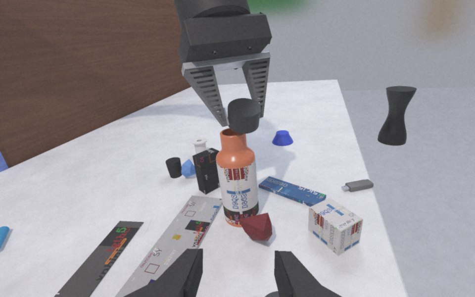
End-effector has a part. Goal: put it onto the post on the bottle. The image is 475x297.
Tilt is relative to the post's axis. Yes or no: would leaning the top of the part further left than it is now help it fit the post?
yes
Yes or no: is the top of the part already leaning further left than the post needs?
no
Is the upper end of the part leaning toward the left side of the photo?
No
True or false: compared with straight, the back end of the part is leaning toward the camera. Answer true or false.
true
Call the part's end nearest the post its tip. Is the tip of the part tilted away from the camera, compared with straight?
Yes
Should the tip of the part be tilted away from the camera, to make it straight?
No
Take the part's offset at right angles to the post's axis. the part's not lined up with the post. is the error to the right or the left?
to the right
